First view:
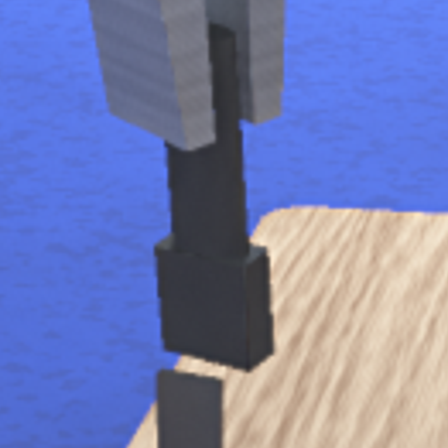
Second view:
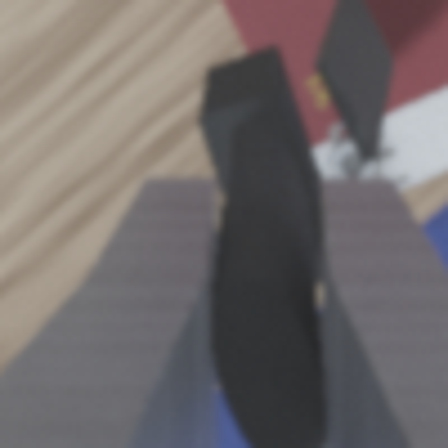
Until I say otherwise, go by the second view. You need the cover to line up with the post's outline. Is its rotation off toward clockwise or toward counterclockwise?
It's off toward clockwise.

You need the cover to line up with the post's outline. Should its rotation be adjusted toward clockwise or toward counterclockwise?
It should be adjusted toward counterclockwise.

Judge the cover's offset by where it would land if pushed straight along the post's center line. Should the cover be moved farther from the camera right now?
No

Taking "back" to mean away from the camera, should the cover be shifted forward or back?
forward

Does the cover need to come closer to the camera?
Yes.

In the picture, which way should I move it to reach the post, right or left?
right

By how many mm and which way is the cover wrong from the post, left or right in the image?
6.0 mm left

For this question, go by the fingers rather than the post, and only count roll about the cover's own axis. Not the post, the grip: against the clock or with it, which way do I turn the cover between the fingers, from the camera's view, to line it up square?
with

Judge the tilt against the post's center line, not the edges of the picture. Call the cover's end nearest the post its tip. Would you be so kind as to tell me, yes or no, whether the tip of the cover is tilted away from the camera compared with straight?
Yes

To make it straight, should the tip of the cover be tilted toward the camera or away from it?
The tip should be tilted 6° toward the camera.

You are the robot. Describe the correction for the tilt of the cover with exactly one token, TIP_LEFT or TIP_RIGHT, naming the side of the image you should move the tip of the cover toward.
TIP_RIGHT
